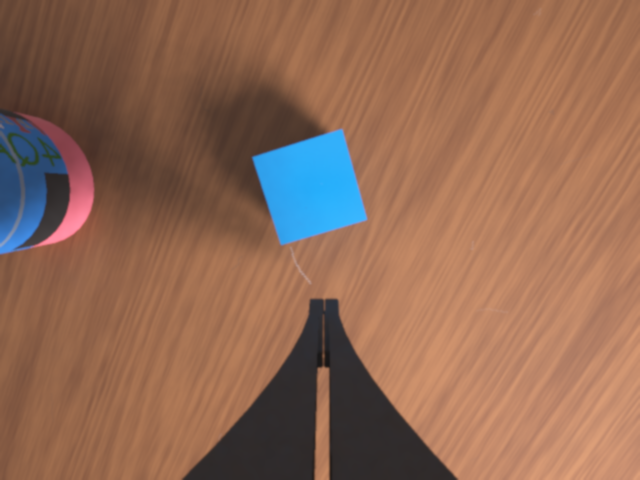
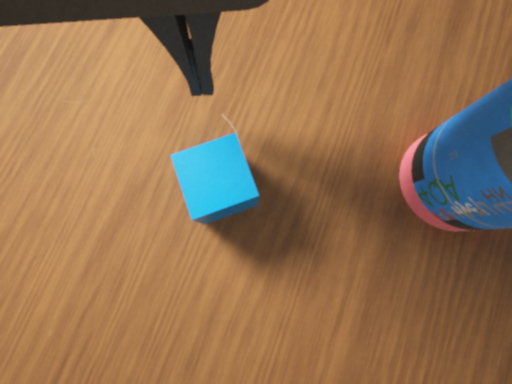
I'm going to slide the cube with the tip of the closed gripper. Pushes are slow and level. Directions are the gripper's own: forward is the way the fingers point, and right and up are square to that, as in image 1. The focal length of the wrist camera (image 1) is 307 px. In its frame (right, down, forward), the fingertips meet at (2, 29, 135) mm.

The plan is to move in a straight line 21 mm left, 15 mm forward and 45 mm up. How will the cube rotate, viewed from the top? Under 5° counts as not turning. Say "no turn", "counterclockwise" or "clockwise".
clockwise

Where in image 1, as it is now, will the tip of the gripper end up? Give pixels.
(273, 196)

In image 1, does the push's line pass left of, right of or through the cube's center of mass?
Left of it
